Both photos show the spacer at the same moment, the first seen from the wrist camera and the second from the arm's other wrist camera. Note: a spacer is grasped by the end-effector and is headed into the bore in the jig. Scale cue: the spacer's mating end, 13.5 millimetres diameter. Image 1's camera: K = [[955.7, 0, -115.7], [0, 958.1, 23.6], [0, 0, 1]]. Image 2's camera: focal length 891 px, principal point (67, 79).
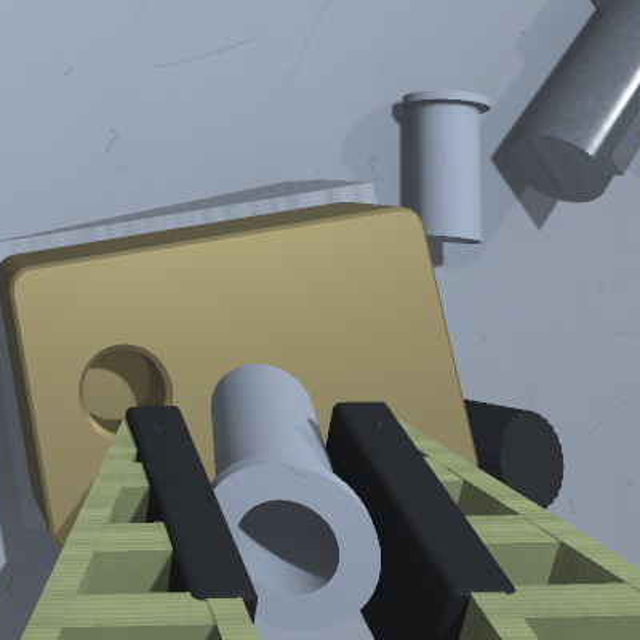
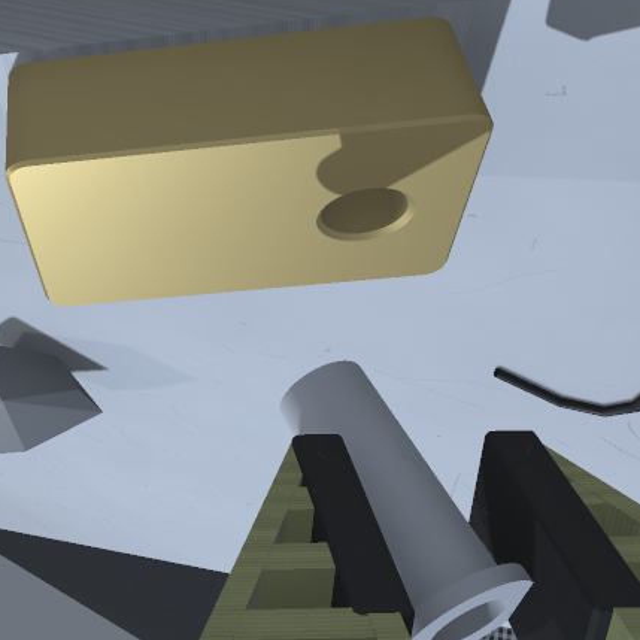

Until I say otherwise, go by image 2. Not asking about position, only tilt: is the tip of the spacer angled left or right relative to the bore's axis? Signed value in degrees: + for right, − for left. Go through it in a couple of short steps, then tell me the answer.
Tip at (320, 391)
30 mm back along its center line: (453, 599)
If it were straight, that would be at (371, 628)
The difference has a component of 86.9 px right
At about 8.48 px/mm, that's 86.9 / 8.48 = 10.2 mm
Its tail end leans asin(10.2 / 30) = 20° that way, so its tip points left
Answer: -20
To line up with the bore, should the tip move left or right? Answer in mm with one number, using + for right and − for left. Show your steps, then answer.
Tip at (320, 391), bore at (365, 215)
Gap along the axis ≈ 27.4 mm
Pushed straight in, it lands at (286, 229)
Its miss has a component of 80.5 px left
Scale that way ≈ 6.24 px/mm
Offset = 80.5 / 6.24 = 12.9 mm
Answer: +12.9
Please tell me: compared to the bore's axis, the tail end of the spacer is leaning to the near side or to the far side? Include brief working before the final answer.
If it were straight, the spacer would be seen about 69° from end-on
It's seen about 65° from end-on
Its tail end leans 69 - 65 = 4° to the near side, so its tip points to the far side
Answer: Near side
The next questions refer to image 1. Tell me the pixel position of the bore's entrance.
(125, 393)
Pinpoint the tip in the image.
(261, 411)
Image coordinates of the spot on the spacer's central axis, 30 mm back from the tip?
(284, 532)
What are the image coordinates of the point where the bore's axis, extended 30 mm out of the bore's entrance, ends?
(180, 446)
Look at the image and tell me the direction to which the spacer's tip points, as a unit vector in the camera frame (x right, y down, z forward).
[0.29, -0.06, 0.95]
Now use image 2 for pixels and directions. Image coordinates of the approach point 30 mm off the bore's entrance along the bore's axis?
(417, 396)
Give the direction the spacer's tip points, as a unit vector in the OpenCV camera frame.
[-0.32, -0.58, 0.75]
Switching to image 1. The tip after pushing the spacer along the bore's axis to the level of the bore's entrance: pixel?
(198, 368)
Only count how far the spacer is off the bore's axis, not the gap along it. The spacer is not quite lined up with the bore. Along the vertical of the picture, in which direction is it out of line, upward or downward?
Upward
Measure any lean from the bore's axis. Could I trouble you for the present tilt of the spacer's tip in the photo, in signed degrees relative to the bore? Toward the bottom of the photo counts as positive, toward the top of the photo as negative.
-11°
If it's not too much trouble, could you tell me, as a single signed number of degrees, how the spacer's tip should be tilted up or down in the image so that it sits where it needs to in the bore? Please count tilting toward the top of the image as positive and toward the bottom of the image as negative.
-11°
